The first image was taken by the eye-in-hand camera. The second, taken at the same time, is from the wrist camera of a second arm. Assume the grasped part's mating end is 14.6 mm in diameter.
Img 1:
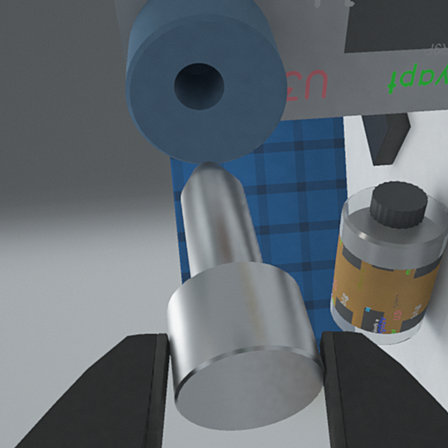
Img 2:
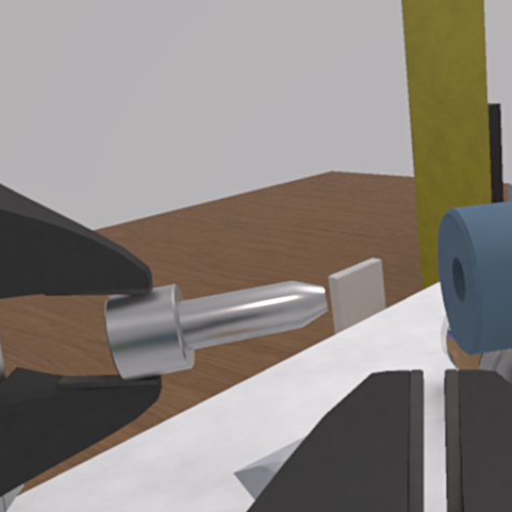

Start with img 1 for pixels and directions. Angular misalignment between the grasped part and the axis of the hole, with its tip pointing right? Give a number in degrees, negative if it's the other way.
-3
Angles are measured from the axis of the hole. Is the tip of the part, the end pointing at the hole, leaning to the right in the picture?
No
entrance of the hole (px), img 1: (199, 87)
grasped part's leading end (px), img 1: (208, 174)
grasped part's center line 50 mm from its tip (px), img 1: (241, 342)
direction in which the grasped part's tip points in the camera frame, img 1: [-0.18, -0.72, 0.68]
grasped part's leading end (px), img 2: (325, 298)
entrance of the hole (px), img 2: (458, 279)
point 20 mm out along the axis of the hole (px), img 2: (398, 288)
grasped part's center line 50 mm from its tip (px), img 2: (156, 331)
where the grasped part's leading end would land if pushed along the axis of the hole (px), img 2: (458, 279)
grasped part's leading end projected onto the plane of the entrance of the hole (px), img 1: (199, 87)
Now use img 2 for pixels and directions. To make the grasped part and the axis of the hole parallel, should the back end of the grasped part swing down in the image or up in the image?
up
